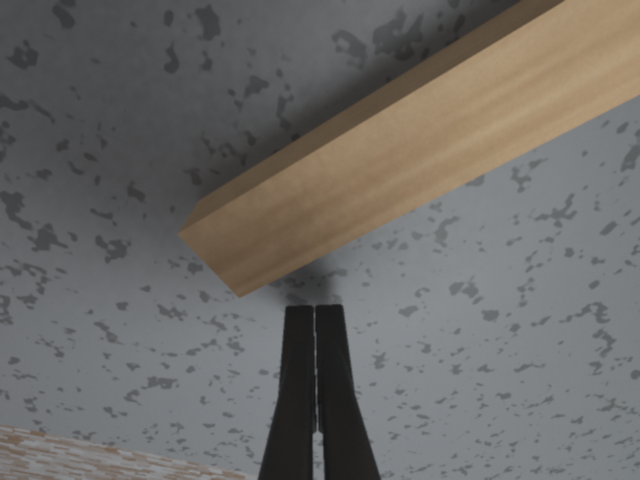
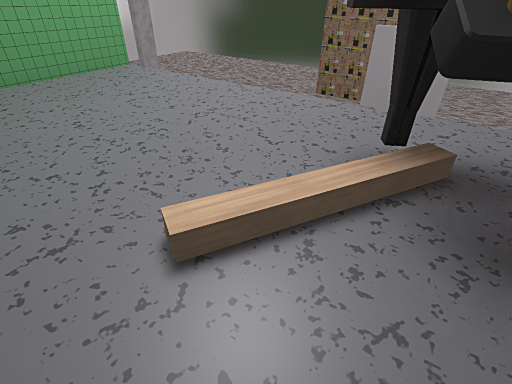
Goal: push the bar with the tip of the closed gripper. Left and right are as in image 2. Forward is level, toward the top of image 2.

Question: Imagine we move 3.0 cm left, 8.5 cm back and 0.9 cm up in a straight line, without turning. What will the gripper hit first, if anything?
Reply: The bar
